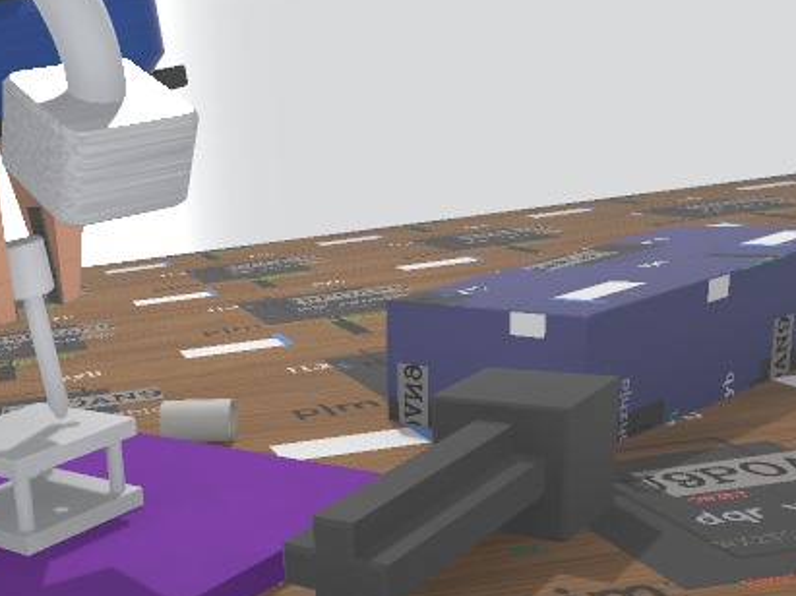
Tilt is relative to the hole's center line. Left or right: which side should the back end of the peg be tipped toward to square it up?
Right
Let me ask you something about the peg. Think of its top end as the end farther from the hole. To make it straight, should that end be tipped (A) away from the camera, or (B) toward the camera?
A
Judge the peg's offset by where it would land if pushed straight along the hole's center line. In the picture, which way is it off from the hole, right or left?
left
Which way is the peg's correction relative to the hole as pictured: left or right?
Right
